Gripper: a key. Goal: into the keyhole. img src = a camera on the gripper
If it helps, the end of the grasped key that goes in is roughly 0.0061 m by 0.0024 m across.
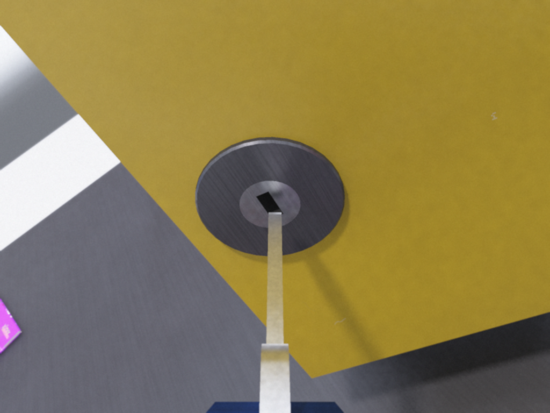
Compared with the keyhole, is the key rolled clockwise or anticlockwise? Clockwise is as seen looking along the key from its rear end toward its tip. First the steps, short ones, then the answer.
Across its tip, its midline runs from (268,216) to (281,216)
Matched to the keyhole, that would run from (269,218) to (280,213)
So it's rolled about 28° clockwise
Final answer: Clockwise
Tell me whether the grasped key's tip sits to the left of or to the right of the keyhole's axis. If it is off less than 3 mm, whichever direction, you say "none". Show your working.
Tip at (274,216), keyhole at (269,205)
Gap along the axis ≈ 3.6 mm
Pushed straight in, it lands at (274,204)
Its miss has a component of 5.0 px to the right
Scale that way ≈ 5.06 px/mm
Offset = 5.0 / 5.06 = 1.0 mm
Final answer: none
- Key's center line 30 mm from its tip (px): (274,352)
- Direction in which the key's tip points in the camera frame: [0.00, -0.64, 0.77]
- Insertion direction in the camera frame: [0.00, -0.64, 0.77]
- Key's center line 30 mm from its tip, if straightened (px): (274,352)
